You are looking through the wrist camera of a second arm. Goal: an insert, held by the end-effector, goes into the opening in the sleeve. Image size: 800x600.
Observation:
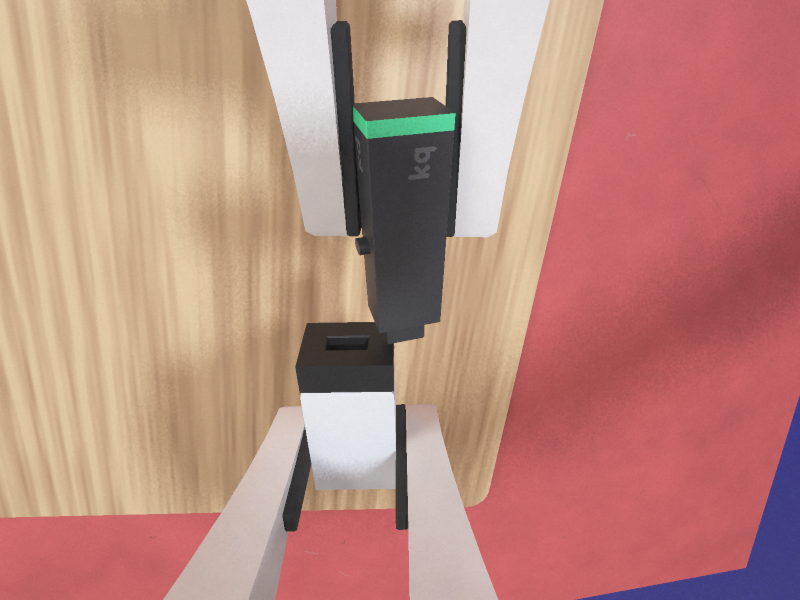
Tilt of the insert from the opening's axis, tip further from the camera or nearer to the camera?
Further

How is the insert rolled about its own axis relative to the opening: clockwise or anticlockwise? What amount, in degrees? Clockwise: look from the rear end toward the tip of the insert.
Anticlockwise, 16°

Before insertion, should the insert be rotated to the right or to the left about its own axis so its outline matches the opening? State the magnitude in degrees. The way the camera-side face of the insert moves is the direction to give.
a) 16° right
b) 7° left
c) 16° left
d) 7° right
c

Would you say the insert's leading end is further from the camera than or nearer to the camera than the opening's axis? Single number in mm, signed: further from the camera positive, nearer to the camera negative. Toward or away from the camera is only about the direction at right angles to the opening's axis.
0

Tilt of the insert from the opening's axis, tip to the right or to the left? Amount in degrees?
0°

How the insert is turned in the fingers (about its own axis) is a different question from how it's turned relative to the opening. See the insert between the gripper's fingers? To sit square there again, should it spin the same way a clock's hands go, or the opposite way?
It should spin the same way as a clock's hands, by 18°.

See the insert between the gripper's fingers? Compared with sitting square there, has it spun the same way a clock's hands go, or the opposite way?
It has spun the opposite way to a clock's hands, by 18°.

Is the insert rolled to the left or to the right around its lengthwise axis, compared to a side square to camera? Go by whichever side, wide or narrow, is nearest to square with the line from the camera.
Right

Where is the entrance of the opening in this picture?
(347, 342)

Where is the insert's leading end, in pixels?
(403, 335)

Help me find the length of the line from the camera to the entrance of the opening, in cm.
9.4 cm

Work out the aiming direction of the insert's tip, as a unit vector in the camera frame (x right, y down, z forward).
[0.01, 0.82, 0.58]

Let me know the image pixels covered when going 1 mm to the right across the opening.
5.4

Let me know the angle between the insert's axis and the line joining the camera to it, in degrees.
51°

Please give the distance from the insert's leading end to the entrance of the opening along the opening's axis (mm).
1 mm

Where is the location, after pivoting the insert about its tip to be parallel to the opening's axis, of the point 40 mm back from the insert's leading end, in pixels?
(400, 113)

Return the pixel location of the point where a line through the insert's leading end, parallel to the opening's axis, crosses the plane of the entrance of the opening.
(403, 339)

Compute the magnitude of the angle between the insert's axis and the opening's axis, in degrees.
3°
